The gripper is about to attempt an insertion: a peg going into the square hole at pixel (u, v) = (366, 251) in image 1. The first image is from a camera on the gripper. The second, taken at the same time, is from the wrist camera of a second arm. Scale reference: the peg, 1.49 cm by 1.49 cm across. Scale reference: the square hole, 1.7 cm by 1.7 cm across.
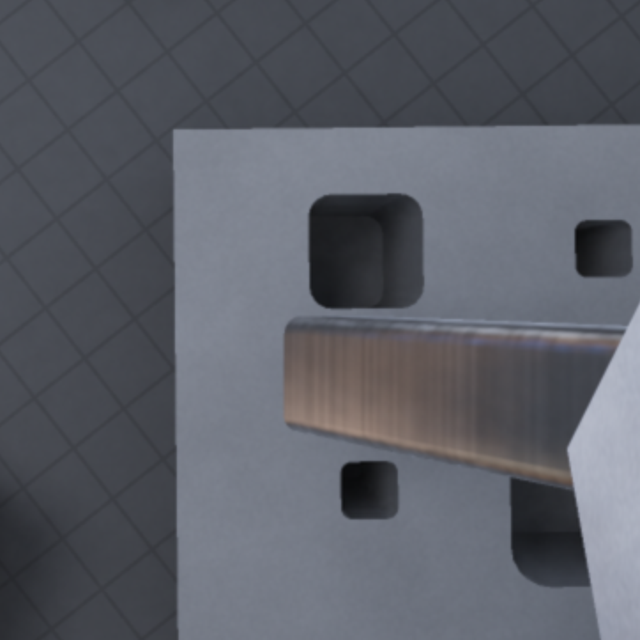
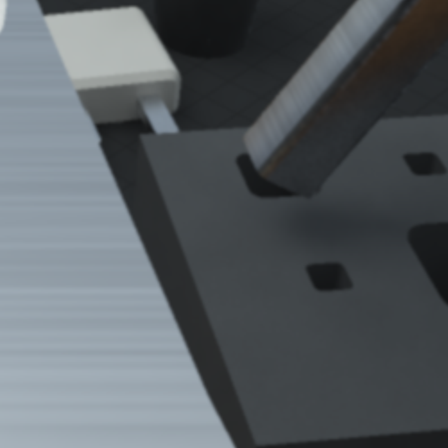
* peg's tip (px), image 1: (330, 372)
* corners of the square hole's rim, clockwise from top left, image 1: (308, 194), (422, 193), (424, 308), (309, 309)
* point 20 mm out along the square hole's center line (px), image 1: (389, 242)
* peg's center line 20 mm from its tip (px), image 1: (436, 385)
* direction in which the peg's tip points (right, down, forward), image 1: [-0.51, 0.00, 0.86]
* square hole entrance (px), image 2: (278, 173)
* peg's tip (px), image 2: (276, 166)
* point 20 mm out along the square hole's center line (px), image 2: (288, 101)
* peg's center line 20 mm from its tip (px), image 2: (334, 99)
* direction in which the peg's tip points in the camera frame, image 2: [-0.52, 0.76, 0.38]
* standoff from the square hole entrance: 15.2 mm
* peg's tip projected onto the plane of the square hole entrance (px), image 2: (268, 222)
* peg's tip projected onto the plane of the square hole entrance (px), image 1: (318, 365)
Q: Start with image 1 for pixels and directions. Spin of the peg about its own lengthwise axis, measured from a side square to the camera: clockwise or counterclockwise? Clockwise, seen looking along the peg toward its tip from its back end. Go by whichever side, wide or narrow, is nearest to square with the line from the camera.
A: counterclockwise
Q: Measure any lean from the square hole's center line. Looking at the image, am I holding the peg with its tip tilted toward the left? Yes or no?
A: Yes
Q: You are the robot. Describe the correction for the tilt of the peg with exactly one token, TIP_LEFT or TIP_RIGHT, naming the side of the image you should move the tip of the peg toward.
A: TIP_RIGHT
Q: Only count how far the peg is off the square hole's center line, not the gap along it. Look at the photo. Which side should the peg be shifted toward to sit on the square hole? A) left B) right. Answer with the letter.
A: B
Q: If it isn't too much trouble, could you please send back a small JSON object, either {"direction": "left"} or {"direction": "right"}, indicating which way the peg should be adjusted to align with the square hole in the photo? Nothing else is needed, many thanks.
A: {"direction": "right"}
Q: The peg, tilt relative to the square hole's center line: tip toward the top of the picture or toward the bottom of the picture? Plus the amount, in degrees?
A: up, 1.1°
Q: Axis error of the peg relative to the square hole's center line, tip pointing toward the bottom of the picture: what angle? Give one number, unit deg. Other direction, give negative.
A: -1.1
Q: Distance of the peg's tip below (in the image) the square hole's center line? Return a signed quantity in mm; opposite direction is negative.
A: +16.9
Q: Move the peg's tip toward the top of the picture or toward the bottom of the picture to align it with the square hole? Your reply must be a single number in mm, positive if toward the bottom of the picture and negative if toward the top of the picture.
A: -16.9
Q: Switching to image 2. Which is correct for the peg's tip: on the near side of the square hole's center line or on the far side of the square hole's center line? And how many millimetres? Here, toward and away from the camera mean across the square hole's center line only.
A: near side, 18.3 mm
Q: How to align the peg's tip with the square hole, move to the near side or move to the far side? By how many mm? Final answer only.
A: far side, 18.3 mm
